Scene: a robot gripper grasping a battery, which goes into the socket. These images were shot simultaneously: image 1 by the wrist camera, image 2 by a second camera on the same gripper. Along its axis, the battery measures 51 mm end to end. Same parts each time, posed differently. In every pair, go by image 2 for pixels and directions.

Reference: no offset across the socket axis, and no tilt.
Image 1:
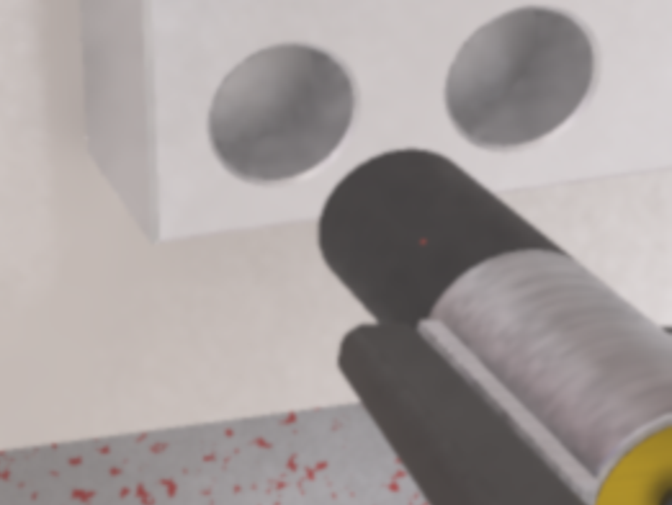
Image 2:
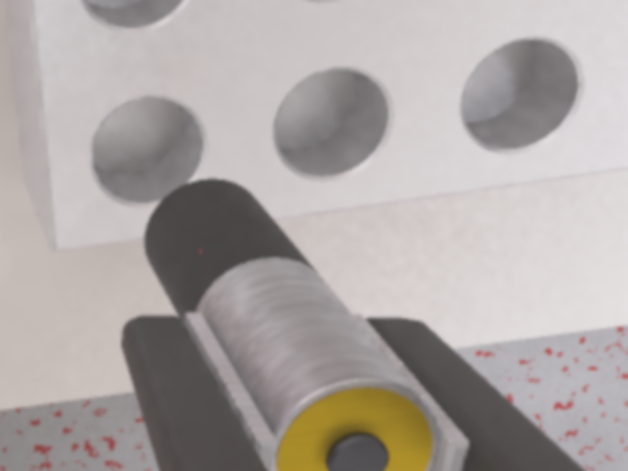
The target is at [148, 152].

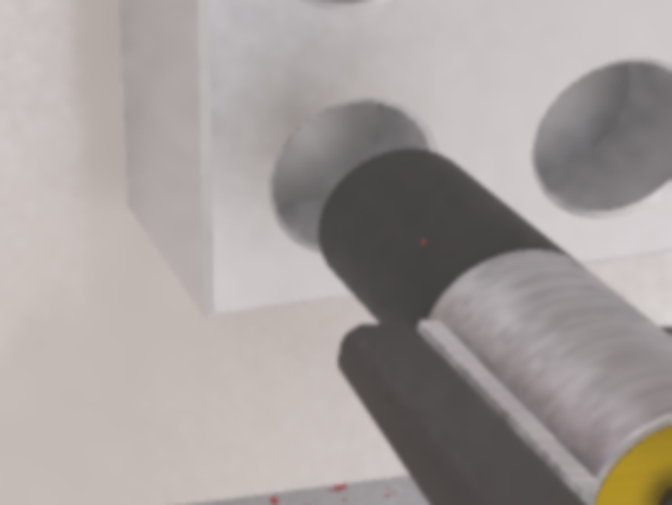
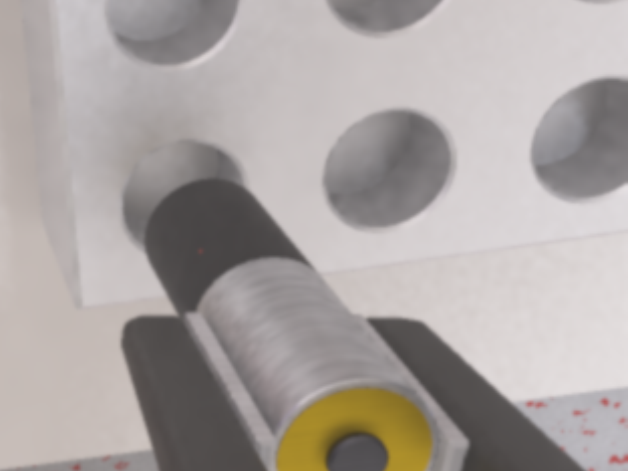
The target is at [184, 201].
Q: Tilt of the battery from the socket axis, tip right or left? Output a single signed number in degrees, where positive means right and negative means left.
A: 0

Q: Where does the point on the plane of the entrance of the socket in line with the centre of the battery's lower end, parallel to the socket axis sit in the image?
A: [182, 201]

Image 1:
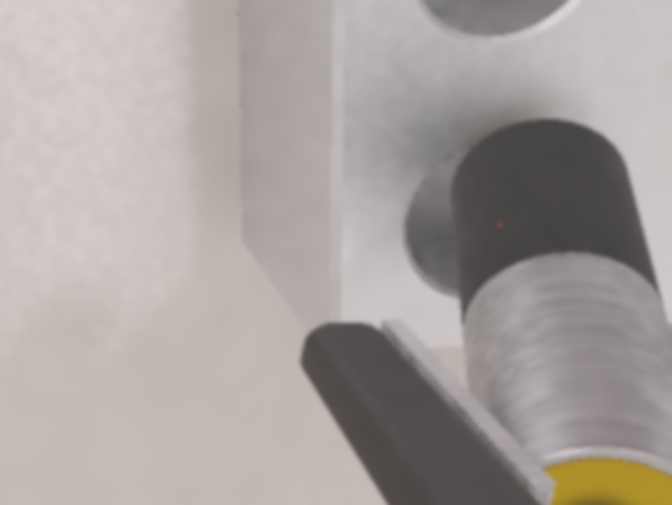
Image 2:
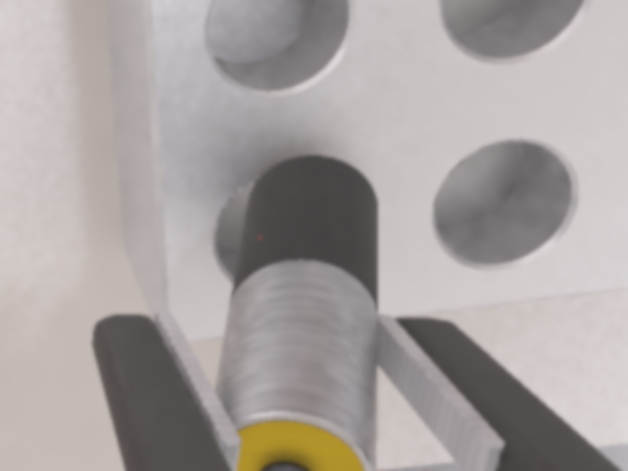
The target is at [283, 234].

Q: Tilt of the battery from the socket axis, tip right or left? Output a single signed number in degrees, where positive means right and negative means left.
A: +17

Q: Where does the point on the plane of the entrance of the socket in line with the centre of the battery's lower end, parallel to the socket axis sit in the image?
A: [305, 201]

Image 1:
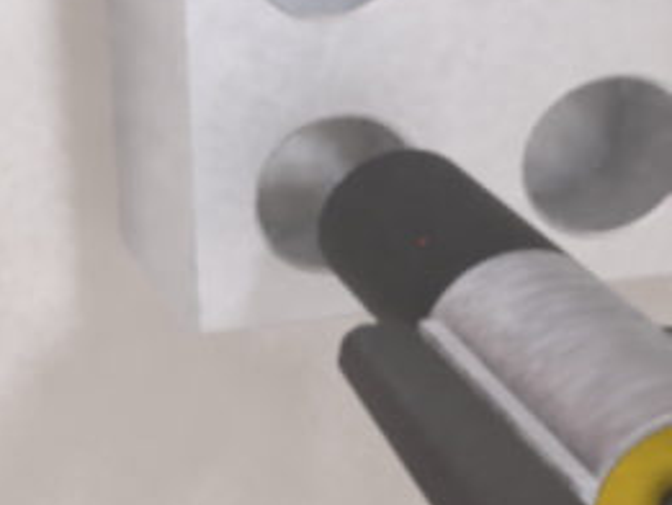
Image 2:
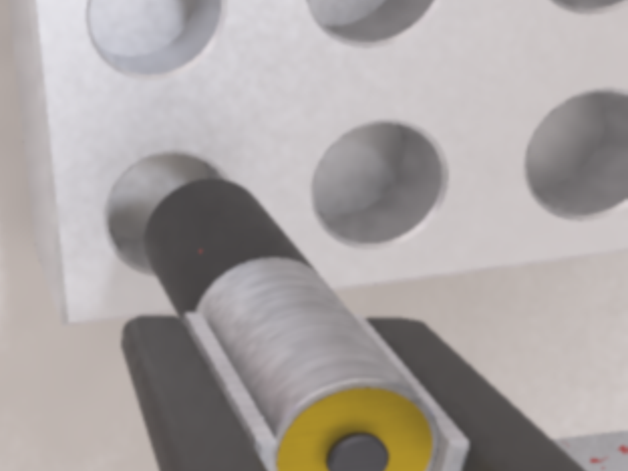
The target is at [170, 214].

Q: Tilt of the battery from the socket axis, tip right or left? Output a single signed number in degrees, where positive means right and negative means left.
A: -2

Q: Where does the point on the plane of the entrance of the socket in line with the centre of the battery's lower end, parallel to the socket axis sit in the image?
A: [188, 214]

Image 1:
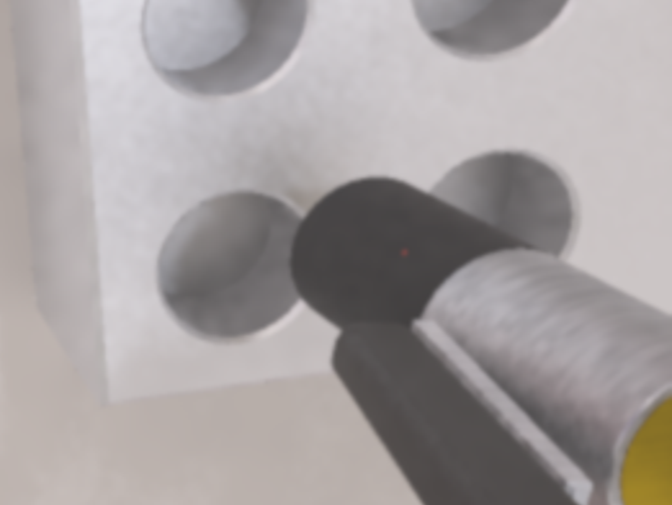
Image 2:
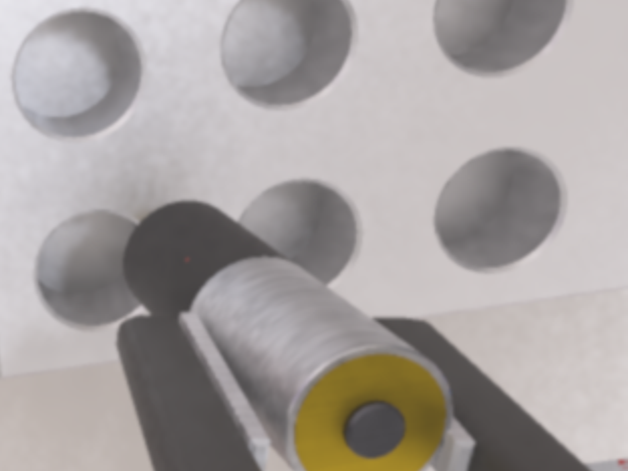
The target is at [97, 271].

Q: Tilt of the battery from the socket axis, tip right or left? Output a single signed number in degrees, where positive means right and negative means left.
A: -4

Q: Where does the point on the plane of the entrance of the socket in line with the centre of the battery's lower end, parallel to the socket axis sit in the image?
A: [160, 232]
